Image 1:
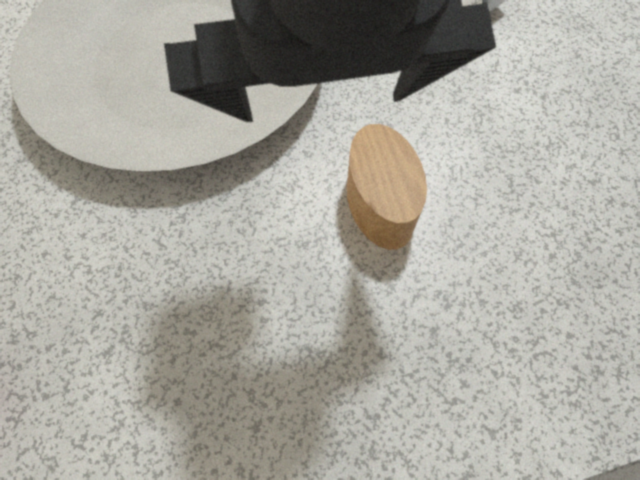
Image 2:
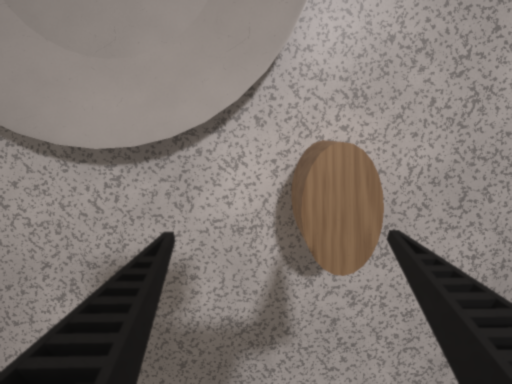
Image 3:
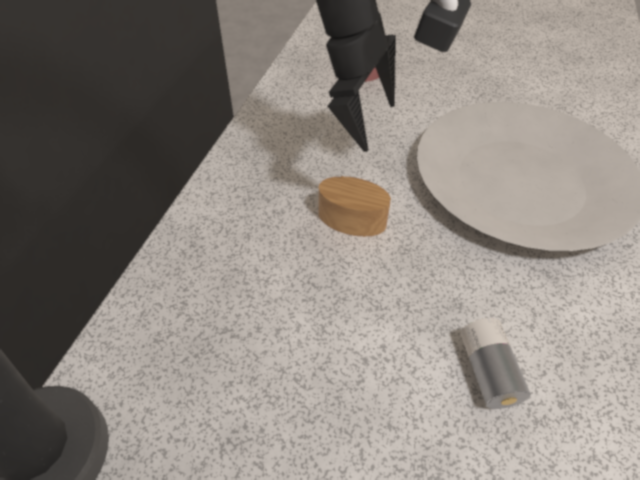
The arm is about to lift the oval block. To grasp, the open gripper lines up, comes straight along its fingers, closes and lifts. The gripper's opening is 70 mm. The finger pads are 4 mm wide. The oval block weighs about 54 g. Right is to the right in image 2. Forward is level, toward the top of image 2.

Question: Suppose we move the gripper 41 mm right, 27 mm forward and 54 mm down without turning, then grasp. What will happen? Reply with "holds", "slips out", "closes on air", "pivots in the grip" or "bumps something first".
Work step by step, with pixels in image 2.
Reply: Open fingertips: (283, 145) and (424, 144)
Their height above the table: 37 mm
Way in: clear.
The fingers overlap it by 1 mm from their tips.
They meet a corner or a slope.
That's too steep for friction to hold.
Answer: slips out
